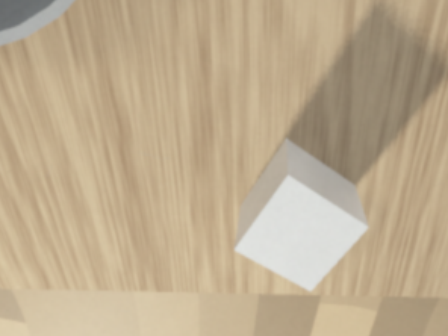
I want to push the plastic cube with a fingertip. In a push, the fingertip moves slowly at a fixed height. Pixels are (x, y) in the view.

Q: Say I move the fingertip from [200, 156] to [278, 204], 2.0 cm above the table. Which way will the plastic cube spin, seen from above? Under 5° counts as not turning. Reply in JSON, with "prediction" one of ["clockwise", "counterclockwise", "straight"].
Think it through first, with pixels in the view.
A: In the view, it goes mostly right.
The center of mass is at [298, 215].
The push's line passes through the center of mass.
Pushing right, through the center of mass, slides it with almost no turn.
Answer: {"prediction": "straight"}
